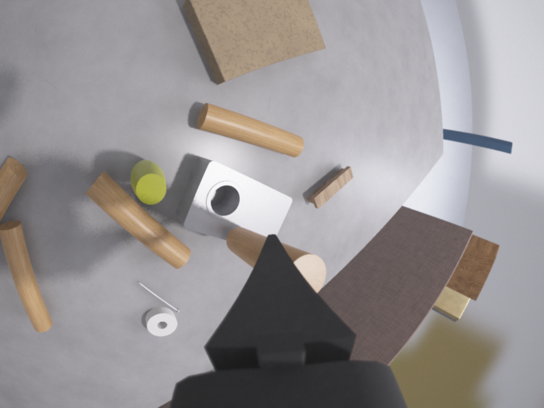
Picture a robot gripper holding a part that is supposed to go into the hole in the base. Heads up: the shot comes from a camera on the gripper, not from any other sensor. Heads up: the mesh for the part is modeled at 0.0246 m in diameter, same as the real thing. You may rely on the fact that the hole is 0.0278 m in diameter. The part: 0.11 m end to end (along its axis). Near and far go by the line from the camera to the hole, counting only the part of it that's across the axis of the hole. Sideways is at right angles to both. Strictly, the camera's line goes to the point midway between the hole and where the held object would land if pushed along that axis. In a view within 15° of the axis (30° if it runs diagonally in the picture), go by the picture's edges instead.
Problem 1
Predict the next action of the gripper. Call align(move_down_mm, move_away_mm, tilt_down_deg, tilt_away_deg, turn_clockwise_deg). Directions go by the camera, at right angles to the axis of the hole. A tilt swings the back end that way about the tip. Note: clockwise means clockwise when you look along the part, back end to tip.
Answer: align(-19.7, -32.8, 5, 15, 0)
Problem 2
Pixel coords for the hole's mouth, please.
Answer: (225, 200)
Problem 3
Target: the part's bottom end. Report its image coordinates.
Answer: (239, 240)
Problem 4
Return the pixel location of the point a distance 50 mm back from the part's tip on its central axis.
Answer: (260, 252)
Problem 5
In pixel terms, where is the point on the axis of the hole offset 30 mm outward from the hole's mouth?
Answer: (240, 211)
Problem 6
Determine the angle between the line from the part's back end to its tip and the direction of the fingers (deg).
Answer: 30 degrees
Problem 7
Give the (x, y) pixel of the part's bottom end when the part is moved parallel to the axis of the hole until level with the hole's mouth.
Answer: (236, 237)
